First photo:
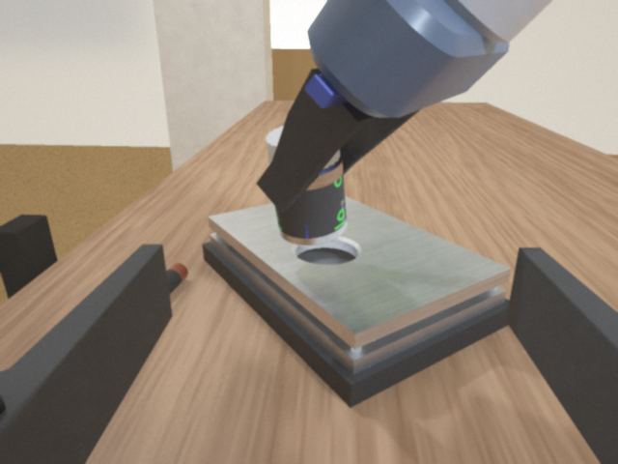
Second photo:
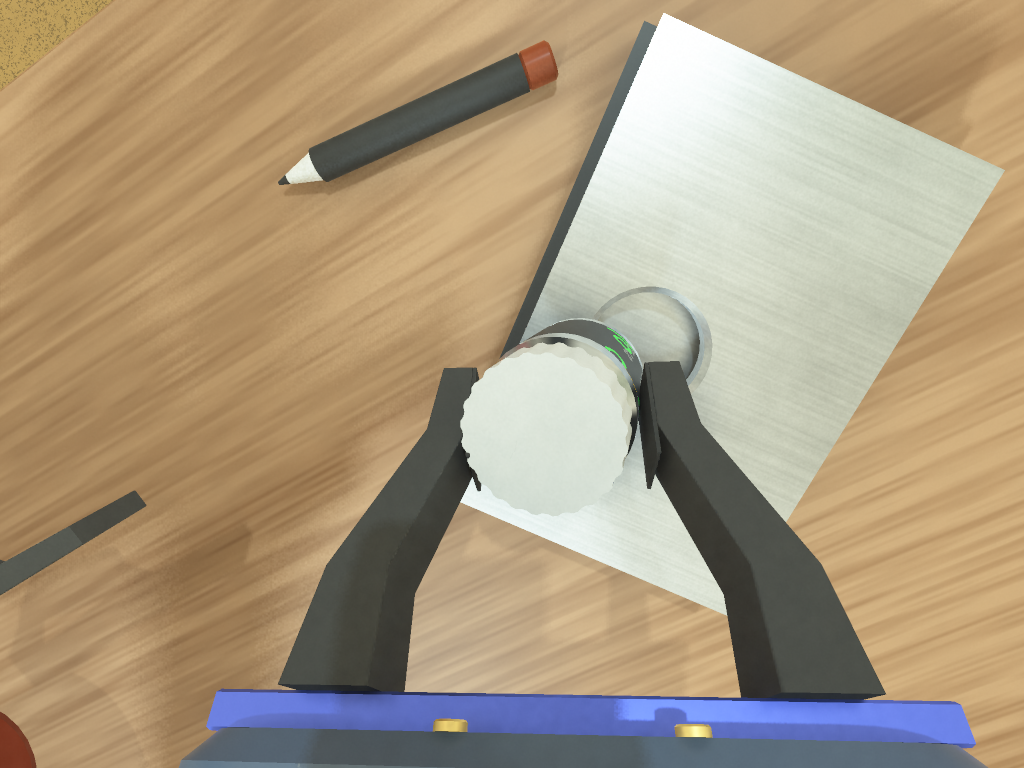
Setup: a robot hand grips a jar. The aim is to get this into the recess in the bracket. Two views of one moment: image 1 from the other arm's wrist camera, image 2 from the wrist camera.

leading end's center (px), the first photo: (313, 229)
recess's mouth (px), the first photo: (326, 248)
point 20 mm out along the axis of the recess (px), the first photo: (327, 216)
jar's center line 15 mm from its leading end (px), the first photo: (310, 204)
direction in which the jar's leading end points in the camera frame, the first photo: [0.11, 0.84, 0.53]
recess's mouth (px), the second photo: (646, 351)
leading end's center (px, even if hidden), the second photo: (581, 379)
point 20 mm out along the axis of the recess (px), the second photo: (658, 363)
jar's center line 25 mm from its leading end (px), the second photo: (565, 401)
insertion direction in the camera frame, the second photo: [0.07, -0.23, 0.97]
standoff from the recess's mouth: 20.5 mm
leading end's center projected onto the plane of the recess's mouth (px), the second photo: (578, 364)
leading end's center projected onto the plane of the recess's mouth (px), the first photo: (313, 265)
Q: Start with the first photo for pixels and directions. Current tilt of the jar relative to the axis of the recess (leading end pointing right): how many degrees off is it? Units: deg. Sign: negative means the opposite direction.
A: 6
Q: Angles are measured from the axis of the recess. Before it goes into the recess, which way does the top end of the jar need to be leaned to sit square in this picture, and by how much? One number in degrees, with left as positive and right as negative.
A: -6°
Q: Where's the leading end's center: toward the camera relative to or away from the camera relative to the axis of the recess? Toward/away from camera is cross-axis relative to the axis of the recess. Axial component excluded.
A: toward
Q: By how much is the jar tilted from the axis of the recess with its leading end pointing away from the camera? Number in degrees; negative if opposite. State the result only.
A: 9
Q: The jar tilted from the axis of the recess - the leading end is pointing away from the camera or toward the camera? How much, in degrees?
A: away, 9°
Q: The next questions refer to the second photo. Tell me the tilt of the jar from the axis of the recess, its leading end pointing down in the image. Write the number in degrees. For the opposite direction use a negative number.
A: 0
